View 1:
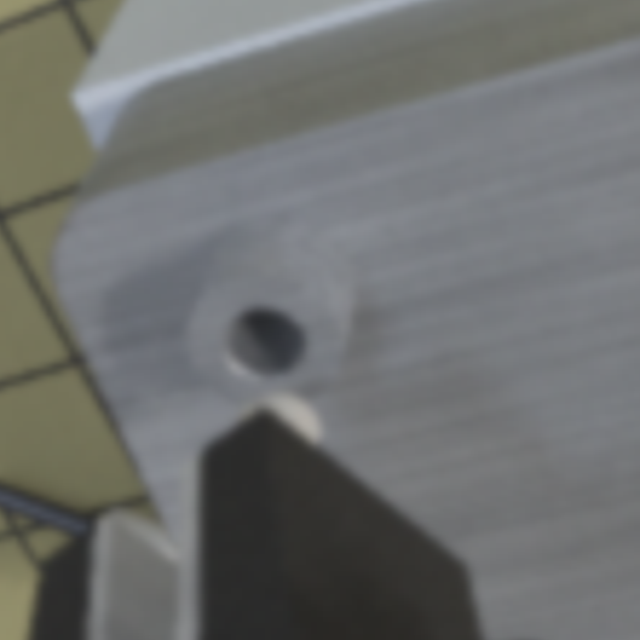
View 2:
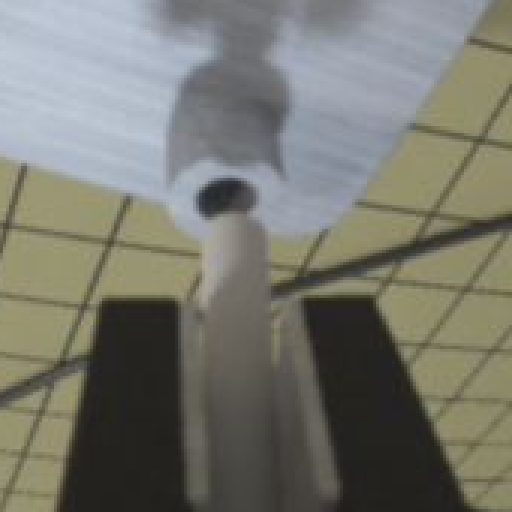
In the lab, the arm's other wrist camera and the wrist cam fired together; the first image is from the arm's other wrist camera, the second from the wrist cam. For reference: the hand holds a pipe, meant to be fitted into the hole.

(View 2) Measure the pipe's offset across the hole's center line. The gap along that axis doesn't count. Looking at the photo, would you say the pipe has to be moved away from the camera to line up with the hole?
Yes
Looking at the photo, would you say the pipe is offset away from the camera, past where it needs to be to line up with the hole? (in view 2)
No
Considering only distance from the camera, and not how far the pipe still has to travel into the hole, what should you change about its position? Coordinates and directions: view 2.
Move it farther from the camera
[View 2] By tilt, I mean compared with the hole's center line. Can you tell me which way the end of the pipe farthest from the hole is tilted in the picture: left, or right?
Left
